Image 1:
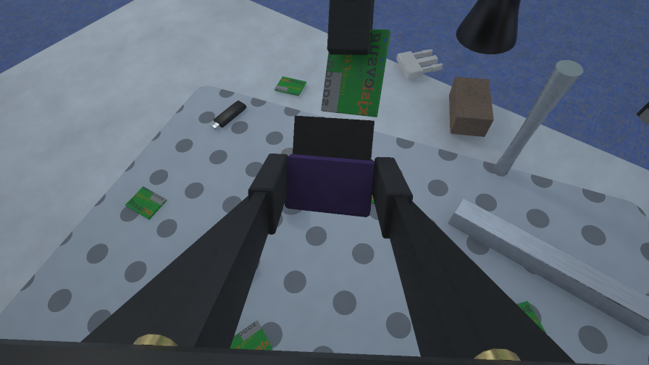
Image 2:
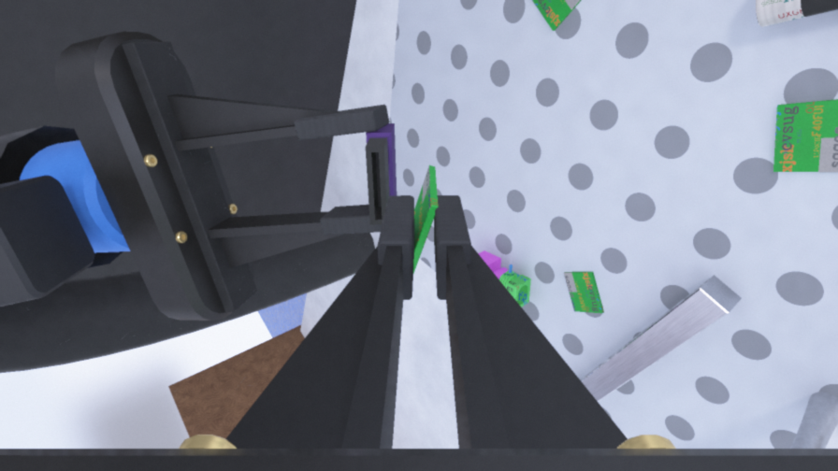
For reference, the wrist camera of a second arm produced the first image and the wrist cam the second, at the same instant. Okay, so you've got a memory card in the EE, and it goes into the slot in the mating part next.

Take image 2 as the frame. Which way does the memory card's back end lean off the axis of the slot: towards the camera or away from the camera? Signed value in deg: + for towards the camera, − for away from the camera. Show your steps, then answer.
Leading end at (421, 197)
30 mm back along its center line: (420, 240)
If it were straight, that would be at (420, 234)
The difference has a component of 6.1 px away from the camera
At about 3.24 px/mm, that's 6.1 / 3.24 = 1.9 mm
Its back end leans asin(1.9 / 30) = 4° that way, so its leading end points towards the camera
Answer: -4
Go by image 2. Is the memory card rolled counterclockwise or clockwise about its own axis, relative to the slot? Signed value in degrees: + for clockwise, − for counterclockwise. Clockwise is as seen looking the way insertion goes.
18
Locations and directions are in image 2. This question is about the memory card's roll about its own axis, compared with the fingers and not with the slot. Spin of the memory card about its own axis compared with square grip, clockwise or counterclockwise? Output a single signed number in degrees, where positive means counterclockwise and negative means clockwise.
-18
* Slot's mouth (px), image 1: (334, 118)
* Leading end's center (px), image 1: (348, 114)
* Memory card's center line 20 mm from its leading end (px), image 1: (355, 62)
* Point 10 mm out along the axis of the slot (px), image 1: (337, 89)
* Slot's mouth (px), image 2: (376, 187)
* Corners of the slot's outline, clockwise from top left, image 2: (371, 152), (378, 152), (382, 219), (375, 219)
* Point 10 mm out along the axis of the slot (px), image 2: (373, 197)
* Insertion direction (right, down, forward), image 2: [0.01, -0.42, 0.91]
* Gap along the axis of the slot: 2.7 mm
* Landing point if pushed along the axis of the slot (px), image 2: (421, 194)
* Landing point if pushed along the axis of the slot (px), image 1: (347, 120)
